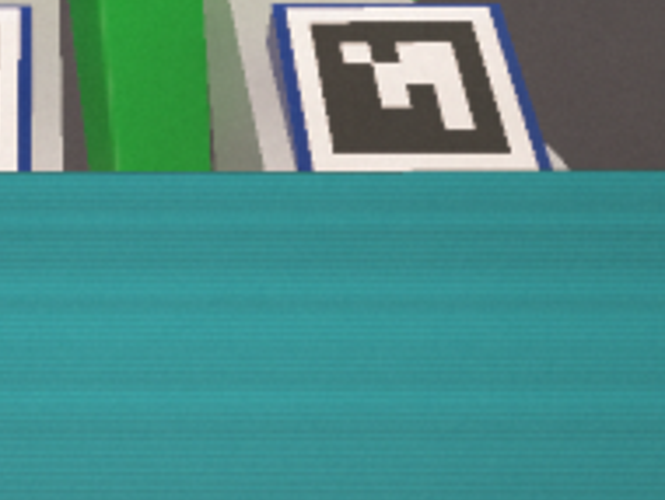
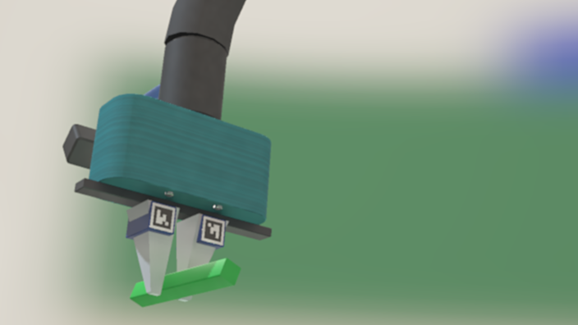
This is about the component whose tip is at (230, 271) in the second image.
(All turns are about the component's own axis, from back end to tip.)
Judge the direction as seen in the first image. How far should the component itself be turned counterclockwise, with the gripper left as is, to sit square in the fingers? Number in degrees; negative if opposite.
-19
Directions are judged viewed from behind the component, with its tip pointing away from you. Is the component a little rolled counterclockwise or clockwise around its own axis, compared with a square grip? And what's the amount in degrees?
counterclockwise, 19°
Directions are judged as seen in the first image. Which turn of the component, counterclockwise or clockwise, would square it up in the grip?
clockwise
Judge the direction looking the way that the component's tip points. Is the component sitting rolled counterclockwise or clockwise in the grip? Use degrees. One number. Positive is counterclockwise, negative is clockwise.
19
